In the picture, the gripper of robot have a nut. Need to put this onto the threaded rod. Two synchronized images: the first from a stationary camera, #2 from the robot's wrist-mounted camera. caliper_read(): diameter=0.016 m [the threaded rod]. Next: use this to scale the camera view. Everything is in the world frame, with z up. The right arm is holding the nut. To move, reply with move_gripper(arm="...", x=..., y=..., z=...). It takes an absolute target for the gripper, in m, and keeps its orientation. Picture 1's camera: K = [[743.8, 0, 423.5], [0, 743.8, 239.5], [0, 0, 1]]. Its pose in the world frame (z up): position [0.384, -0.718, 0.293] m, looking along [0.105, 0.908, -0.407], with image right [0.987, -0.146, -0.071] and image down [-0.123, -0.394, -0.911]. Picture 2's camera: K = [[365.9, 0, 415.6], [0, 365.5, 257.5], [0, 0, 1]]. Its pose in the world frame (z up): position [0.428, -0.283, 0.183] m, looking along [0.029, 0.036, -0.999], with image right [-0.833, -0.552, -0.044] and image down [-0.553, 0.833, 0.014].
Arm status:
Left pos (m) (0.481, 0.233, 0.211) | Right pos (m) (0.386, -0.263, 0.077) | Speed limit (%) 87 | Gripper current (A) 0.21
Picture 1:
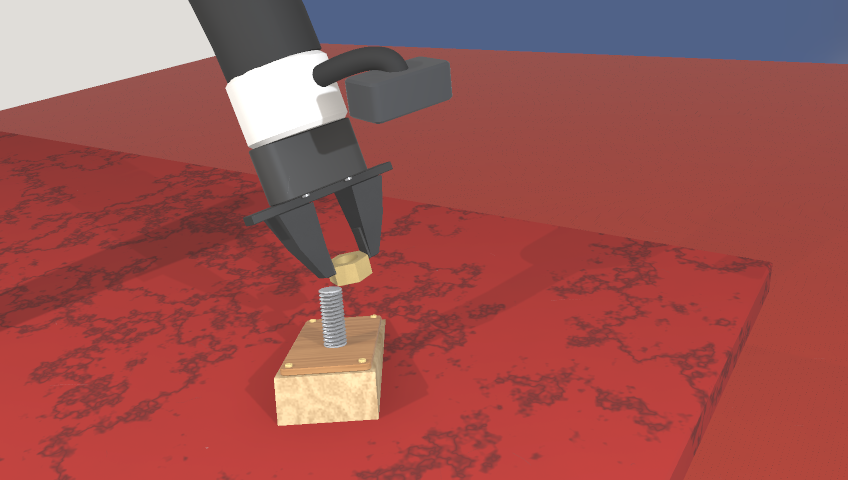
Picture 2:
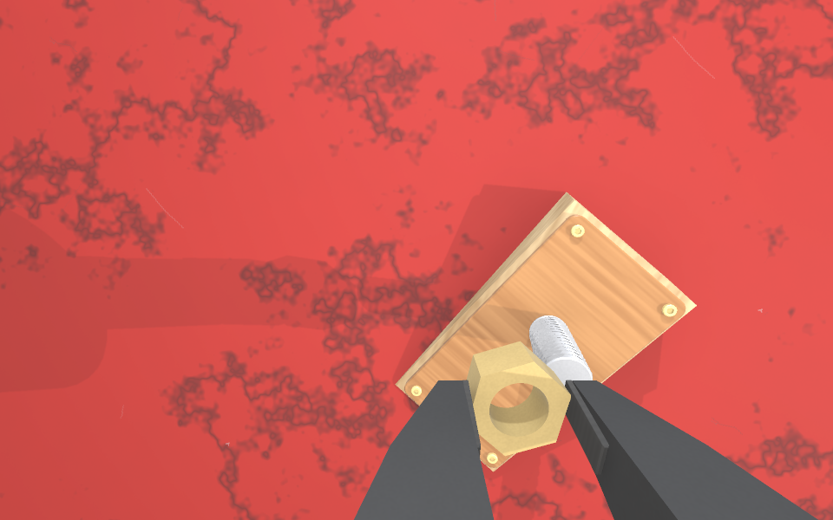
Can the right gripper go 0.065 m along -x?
move_gripper(arm="right", x=0.321, y=-0.263, z=0.077)
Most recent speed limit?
87%
